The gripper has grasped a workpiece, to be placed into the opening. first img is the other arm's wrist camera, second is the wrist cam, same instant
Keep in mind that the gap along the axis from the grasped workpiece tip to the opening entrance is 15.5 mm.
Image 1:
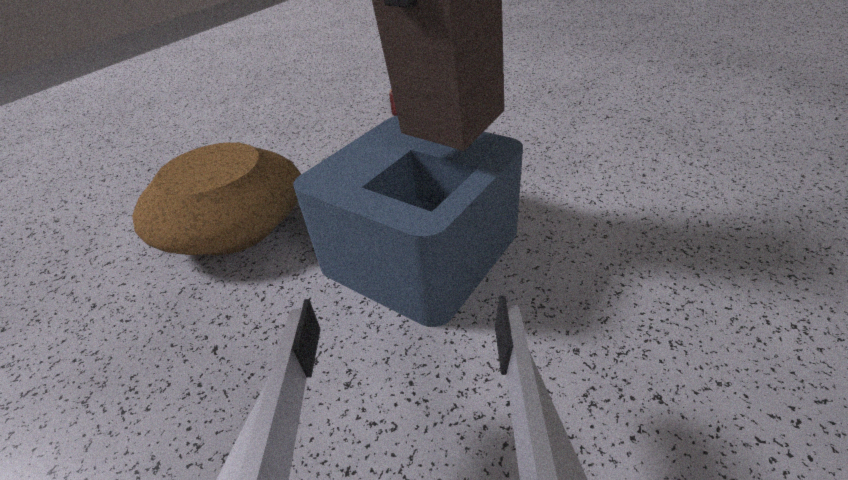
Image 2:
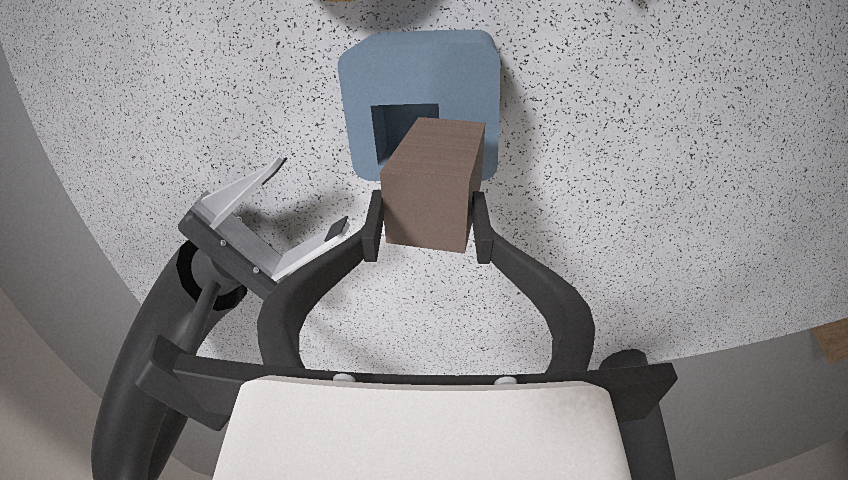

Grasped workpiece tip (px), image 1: [452, 122]
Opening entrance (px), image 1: [420, 177]
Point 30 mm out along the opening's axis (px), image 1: [413, 112]
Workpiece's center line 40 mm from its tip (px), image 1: [441, 29]
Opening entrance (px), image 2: [406, 135]
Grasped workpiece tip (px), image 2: [451, 149]
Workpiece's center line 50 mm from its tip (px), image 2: [430, 200]
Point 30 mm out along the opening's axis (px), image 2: [397, 159]
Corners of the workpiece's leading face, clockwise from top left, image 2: [418, 117], [485, 122], [481, 181], [419, 175]
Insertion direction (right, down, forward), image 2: [0.11, -0.61, 0.78]
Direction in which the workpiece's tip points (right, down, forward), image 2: [0.23, -0.60, 0.77]
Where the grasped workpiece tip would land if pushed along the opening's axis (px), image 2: [452, 138]
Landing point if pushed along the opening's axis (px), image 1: [454, 152]
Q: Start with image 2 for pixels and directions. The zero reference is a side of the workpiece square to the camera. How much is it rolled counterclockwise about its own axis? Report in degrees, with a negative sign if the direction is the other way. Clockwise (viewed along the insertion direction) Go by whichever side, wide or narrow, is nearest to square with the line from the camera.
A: 19.3
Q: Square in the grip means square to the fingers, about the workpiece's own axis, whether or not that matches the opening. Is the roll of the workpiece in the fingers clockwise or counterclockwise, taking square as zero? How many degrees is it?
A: Counterclockwise, 1.3 degrees
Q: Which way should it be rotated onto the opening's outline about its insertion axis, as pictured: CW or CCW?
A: CCW
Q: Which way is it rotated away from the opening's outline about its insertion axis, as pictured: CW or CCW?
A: CW
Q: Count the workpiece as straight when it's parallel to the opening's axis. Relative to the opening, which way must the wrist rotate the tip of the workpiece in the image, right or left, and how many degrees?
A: Left, 6.8 degrees
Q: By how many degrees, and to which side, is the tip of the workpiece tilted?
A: 6.8° to the right
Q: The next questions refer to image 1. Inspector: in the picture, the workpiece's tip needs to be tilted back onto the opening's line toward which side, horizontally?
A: Left
